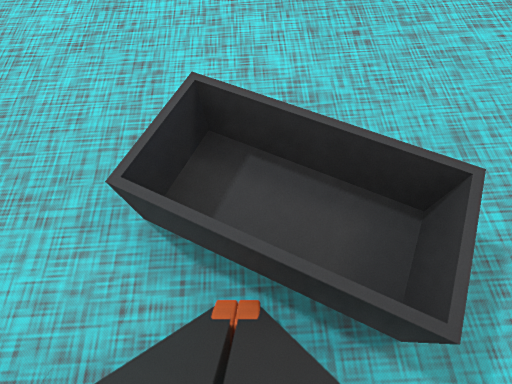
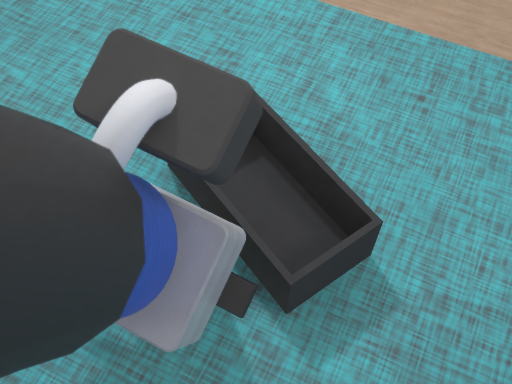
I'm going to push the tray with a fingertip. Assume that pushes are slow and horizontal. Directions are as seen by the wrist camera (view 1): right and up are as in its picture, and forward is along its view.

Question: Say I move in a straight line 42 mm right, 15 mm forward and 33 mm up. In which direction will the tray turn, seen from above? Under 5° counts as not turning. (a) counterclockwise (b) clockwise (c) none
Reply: a
